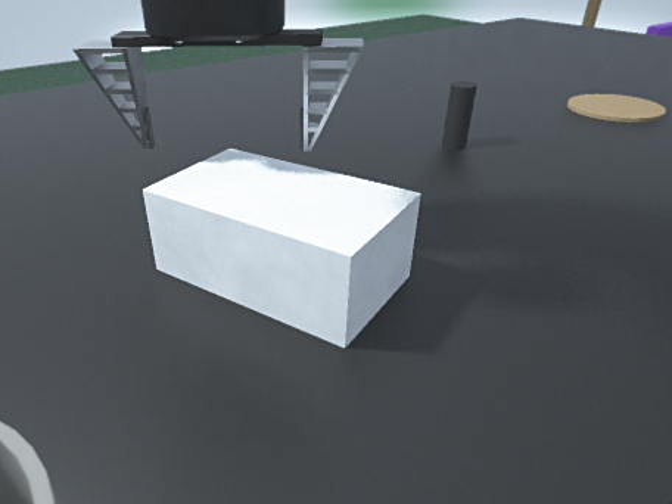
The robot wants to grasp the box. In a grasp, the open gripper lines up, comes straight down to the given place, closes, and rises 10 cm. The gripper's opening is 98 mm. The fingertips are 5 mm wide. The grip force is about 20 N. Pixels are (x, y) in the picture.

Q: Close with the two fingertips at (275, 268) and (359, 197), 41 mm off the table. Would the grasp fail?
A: No.
